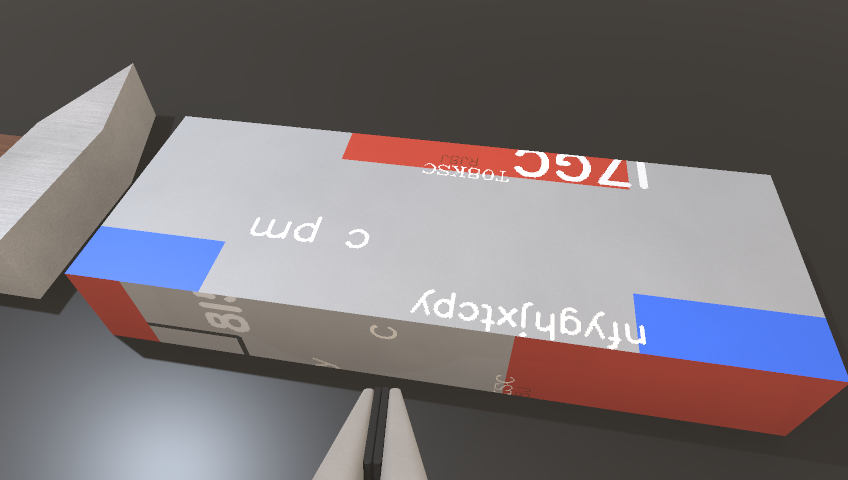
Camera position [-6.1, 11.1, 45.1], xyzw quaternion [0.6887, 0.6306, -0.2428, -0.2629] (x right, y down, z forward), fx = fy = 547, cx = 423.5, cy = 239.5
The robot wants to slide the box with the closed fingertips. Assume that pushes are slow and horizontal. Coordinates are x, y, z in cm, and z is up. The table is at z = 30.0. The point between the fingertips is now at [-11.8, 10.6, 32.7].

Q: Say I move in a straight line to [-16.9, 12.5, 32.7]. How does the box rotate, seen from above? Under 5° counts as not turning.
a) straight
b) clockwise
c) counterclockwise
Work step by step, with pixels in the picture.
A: The push goes from [382, 409] to [440, 244].
In the picture, it goes mostly up.
The center of mass is at [444, 254]. Projected to the push's height, it's at [445, 229].
The push's line passes through the center of mass.
Pushing up, through the center of mass, slides it with almost no turn.
Answer: a
